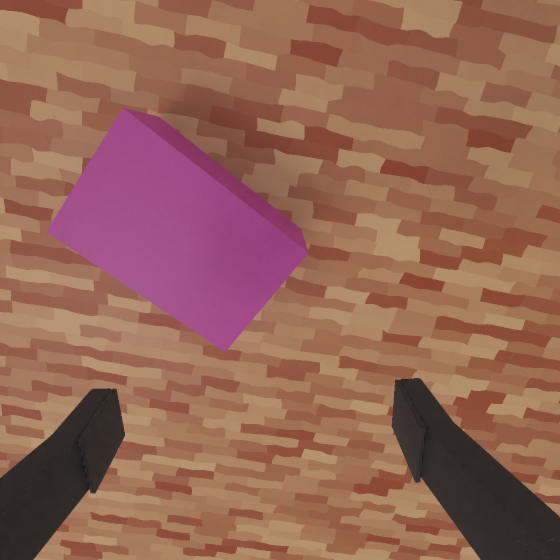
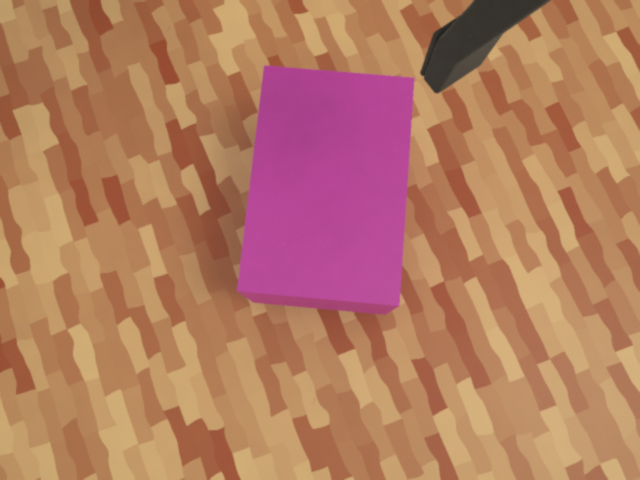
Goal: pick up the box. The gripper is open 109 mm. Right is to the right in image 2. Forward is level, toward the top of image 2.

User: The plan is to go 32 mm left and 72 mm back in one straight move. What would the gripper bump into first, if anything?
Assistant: Nothing
